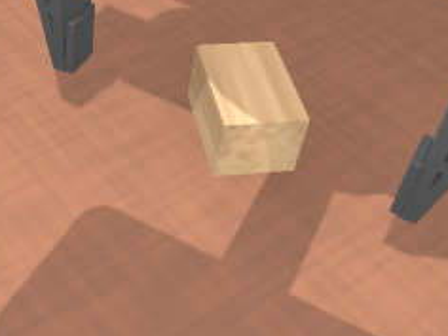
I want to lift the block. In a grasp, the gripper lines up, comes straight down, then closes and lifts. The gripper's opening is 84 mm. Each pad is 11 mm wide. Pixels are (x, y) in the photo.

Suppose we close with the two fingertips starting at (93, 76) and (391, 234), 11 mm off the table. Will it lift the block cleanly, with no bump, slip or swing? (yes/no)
no
